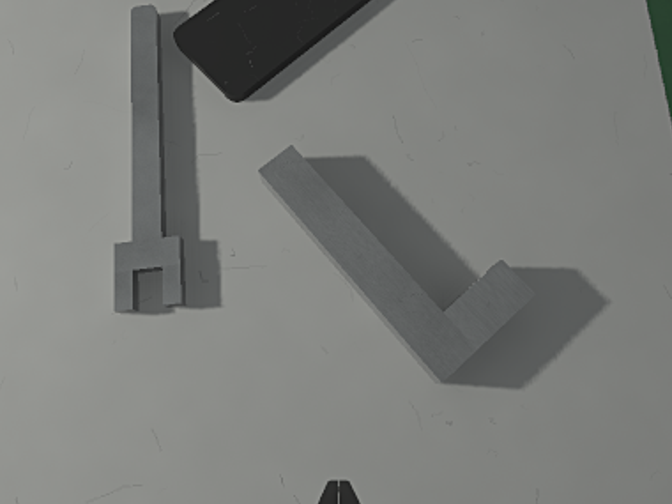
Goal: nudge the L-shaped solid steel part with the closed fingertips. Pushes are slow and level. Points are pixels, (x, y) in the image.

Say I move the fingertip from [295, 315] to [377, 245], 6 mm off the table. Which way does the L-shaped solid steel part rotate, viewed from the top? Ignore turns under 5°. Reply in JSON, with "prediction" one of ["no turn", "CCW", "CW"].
{"prediction": "CW"}
